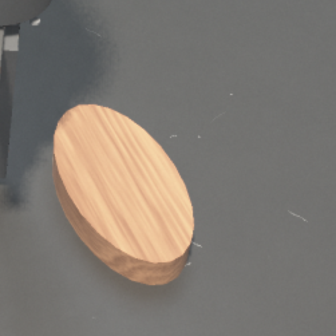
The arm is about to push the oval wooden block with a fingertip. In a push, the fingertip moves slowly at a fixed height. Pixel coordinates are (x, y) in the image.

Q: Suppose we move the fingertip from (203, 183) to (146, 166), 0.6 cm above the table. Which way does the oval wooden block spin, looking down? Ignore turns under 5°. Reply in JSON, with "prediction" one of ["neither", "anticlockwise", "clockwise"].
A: {"prediction": "anticlockwise"}
